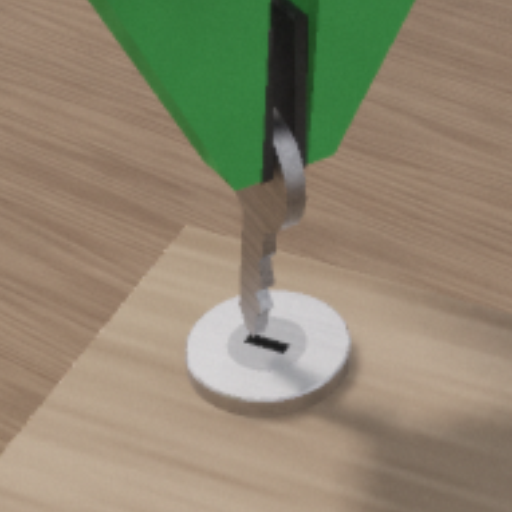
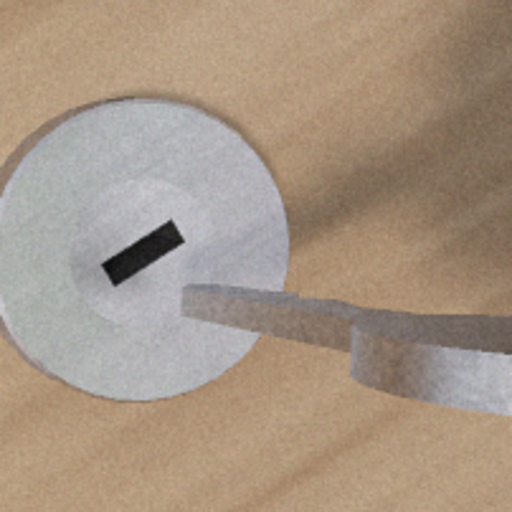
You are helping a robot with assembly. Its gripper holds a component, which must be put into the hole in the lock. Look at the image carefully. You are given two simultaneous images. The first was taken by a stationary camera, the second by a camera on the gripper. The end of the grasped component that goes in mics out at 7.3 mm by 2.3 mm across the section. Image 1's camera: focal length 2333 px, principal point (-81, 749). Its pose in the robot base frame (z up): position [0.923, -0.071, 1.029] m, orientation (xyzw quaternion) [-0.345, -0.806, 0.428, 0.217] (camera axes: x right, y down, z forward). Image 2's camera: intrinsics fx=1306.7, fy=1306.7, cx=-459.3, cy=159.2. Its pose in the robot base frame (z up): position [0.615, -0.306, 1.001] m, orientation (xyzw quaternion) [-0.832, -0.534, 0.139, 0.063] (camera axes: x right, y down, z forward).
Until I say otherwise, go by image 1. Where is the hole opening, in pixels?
(267, 343)
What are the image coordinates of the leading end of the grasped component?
(255, 329)
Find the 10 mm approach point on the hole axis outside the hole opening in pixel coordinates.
(264, 297)
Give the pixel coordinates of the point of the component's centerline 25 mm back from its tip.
(261, 210)
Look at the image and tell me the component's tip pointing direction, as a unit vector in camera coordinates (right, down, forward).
[0.08, 0.59, 0.80]
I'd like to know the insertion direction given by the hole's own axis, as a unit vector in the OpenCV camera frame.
[0.16, 0.62, 0.77]
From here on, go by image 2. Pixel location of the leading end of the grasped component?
(200, 297)
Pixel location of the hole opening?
(142, 252)
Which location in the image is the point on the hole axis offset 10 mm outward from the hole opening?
(204, 269)
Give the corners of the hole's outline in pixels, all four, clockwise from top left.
(100, 264), (171, 218), (185, 241), (114, 287)
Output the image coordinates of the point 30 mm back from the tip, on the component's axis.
(497, 353)
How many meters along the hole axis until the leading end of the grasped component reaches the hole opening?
0.006 m
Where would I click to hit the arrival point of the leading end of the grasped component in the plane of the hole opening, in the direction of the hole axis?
(163, 285)
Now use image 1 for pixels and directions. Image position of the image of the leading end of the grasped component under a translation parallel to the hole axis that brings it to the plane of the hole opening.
(257, 357)
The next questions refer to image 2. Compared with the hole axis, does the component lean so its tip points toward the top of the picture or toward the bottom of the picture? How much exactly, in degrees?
Down, 4.1°
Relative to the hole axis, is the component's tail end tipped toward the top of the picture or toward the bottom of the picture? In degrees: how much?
Up, 4.1°
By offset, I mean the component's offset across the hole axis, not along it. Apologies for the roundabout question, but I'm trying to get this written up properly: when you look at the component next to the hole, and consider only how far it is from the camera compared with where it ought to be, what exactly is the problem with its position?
It's too far from the camera
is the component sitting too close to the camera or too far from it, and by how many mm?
too far from the camera, 3 mm
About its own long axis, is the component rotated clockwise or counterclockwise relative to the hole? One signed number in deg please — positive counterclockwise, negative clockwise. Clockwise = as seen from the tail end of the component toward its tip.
-32.5
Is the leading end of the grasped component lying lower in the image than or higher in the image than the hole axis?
Lower
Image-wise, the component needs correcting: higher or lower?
Higher
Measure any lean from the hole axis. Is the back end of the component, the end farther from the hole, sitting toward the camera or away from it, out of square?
Away from it
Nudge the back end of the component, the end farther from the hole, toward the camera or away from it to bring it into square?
Toward the camera
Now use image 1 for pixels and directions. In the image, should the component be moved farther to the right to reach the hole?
Yes
